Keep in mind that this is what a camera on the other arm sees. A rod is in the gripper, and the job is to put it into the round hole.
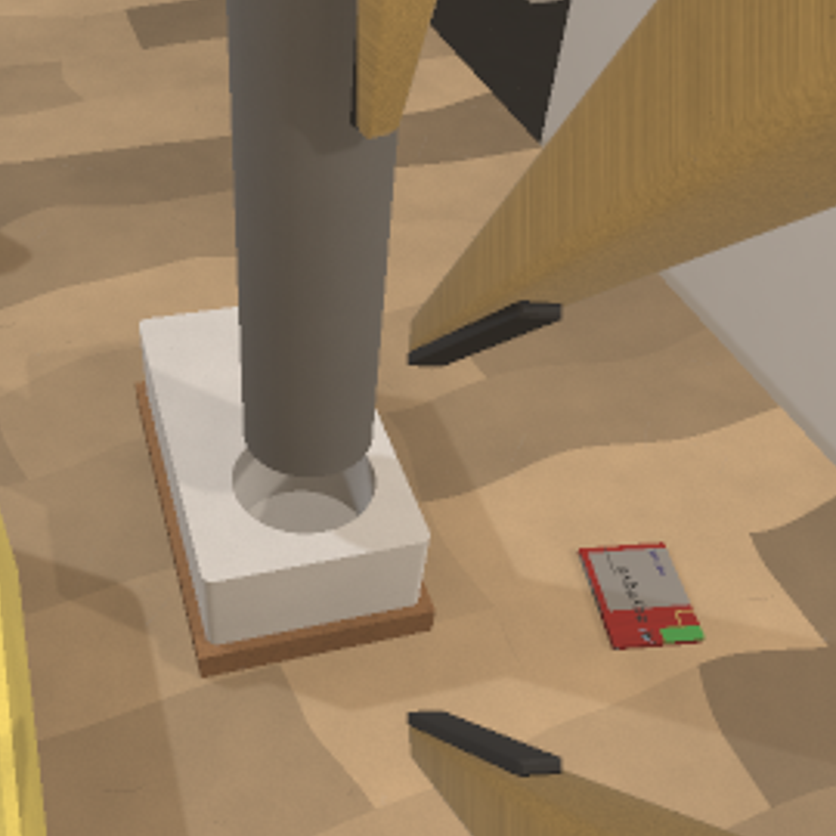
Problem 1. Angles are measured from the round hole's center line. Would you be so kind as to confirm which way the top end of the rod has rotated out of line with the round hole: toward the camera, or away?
Away
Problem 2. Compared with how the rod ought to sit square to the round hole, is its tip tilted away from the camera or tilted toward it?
Toward it
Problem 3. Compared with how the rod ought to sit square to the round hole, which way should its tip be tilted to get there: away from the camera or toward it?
Away from the camera
